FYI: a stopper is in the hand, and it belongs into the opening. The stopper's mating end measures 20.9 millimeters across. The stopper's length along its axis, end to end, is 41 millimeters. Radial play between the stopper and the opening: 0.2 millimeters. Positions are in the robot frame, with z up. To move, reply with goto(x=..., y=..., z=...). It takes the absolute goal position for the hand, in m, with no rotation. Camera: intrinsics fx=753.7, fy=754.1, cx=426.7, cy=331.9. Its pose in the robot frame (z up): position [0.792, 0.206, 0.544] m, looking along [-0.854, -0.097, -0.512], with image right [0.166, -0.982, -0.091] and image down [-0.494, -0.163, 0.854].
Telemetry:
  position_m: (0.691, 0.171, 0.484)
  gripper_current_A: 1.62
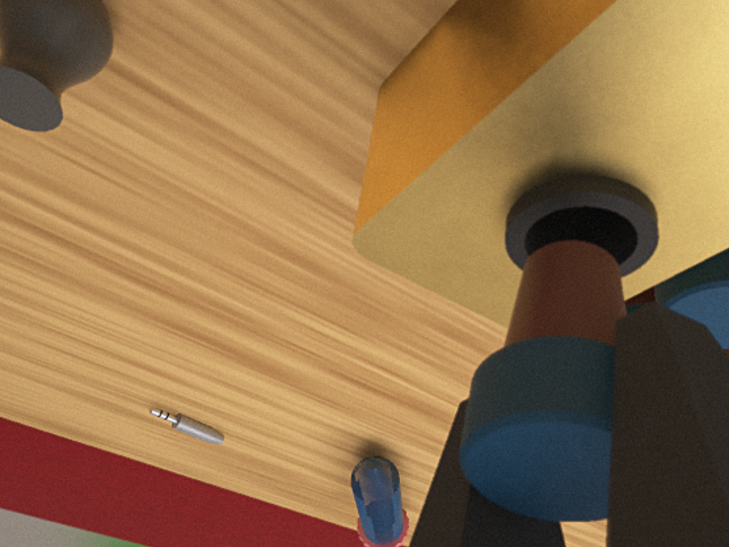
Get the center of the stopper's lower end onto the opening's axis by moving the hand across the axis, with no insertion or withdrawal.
goto(x=0.687, y=0.168, z=0.484)
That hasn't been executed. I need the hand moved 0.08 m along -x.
goto(x=0.611, y=0.171, z=0.484)
